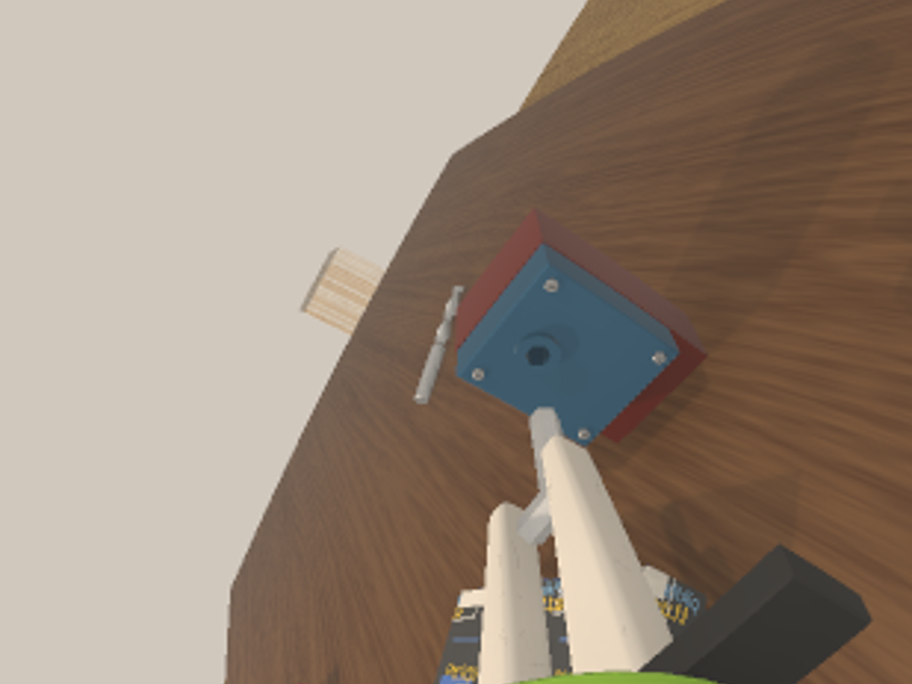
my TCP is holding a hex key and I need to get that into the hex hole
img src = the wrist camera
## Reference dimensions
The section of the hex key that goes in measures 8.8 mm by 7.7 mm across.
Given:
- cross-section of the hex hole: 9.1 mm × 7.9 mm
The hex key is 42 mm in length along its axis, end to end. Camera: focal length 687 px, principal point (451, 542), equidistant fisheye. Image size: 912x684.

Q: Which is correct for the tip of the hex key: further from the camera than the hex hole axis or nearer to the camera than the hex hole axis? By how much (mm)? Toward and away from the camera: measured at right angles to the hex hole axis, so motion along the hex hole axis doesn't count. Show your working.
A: Tip at (544, 418), hex hole at (538, 355)
Gap along the axis ≈ 39.8 mm
Pushed straight in, it lands at (533, 346)
Its miss has a component of 10.0 px nearer to the camera
Scale that way ≈ 2.48 px/mm
Offset = 10.0 / 2.48 = 4.0 mm
=> nearer, 4.0 mm

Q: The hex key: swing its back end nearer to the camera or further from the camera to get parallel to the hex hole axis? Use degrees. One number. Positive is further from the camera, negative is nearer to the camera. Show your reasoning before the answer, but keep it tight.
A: Tip at (544, 418)
10 mm back along its center line: (547, 436)
If it were straight, that would be at (547, 440)
The difference has a component of 3.2 px nearer to the camera
At about 2.75 px/mm, that's 3.2 / 2.75 = 1.2 mm
Its back end leans asin(1.2 / 10) = 7° that way, so its tip points further from the camera
=> 7

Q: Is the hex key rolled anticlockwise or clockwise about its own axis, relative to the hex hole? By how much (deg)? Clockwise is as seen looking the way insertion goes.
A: Can't tell exactly from this view: probably between 18° clockwise and 14° anticlockwise. A closer look or another angle would help.
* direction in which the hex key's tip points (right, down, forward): [0.01, -0.66, 0.75]
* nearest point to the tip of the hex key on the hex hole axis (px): (549, 428)
